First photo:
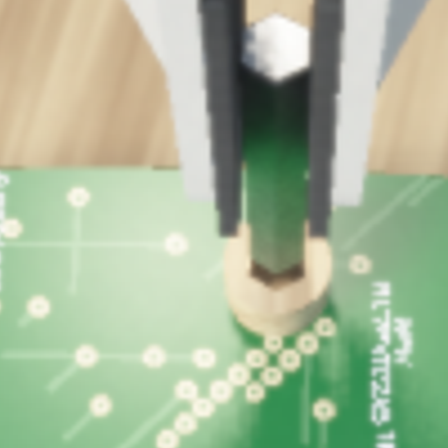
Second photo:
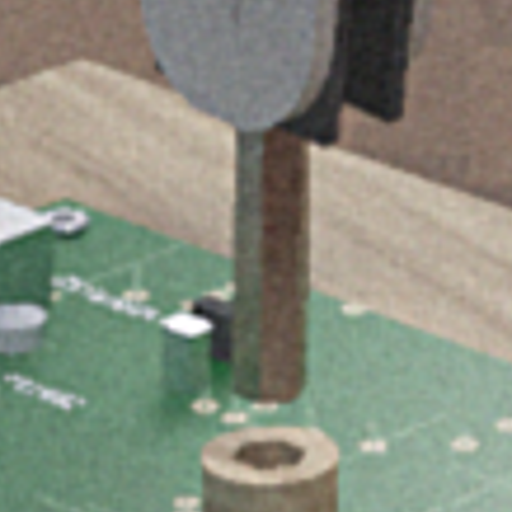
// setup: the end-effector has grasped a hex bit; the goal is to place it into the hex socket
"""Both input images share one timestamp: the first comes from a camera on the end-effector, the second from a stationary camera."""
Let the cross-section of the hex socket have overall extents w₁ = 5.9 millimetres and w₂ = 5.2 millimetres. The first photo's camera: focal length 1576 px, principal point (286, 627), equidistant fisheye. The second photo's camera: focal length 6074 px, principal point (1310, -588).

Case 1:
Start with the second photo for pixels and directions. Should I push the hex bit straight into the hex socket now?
Yes. It's lined up and straight, so slide it straight in.
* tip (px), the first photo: (277, 245)
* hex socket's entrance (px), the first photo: (277, 262)
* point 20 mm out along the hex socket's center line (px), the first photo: (276, 185)
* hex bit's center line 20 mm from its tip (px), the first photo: (276, 162)
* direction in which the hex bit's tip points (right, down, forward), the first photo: [0.00, 0.09, 1.00]
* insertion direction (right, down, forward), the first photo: [0.00, 0.09, 1.00]
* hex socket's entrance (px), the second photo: (270, 454)
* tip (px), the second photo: (270, 393)
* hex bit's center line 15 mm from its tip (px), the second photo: (271, 204)
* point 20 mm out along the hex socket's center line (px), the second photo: (271, 204)
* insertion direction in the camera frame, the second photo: [-0.05, 0.97, 0.25]
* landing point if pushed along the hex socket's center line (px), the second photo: (270, 454)
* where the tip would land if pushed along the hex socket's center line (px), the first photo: (277, 262)

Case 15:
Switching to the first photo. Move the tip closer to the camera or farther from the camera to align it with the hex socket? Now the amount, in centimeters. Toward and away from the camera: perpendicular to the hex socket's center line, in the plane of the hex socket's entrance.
0.00 cm
